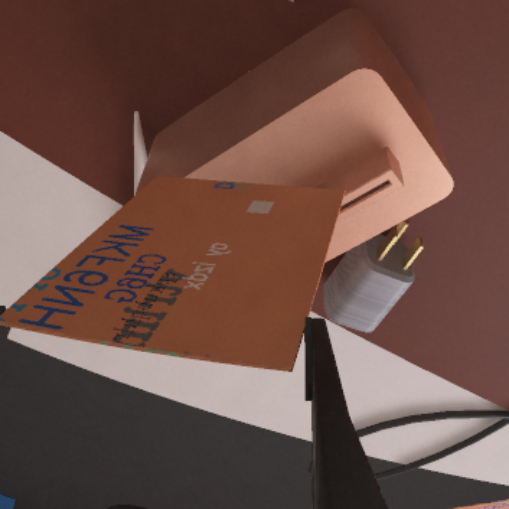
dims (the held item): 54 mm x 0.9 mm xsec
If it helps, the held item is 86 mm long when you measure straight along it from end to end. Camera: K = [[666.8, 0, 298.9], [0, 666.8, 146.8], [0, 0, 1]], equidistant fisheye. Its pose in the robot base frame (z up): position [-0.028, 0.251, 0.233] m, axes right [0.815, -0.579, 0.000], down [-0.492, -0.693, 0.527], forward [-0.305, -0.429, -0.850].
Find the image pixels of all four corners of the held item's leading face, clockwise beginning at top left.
(162, 175), (340, 189), (339, 192), (162, 178)
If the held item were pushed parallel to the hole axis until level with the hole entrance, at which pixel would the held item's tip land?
(251, 156)
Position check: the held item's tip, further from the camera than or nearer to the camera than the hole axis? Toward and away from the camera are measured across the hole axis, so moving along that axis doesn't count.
nearer
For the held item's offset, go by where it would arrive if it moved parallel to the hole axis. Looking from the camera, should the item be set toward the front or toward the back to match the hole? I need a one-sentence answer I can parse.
It should be set toward the back.
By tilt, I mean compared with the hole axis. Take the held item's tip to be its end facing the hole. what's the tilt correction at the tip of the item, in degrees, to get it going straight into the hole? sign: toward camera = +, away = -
+16°
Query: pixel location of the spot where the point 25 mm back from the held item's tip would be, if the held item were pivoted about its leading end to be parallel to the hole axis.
(242, 241)
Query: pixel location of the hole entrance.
(316, 223)
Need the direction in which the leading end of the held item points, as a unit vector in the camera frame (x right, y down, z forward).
[0.16, -0.26, 0.95]
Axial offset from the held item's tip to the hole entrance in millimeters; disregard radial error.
15 mm
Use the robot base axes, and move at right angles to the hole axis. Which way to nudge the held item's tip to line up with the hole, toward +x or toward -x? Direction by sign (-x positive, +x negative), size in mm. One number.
-1
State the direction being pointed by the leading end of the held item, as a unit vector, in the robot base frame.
[-0.03, -0.32, -0.95]
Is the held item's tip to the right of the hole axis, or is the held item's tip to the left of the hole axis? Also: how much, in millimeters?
20 mm left
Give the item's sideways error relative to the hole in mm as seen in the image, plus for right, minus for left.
-20 mm
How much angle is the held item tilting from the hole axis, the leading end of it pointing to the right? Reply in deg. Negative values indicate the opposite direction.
+10
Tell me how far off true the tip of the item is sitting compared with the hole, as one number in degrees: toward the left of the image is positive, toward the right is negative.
-10°
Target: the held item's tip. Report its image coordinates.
(248, 184)
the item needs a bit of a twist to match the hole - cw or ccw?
ccw
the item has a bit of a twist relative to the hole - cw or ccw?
cw
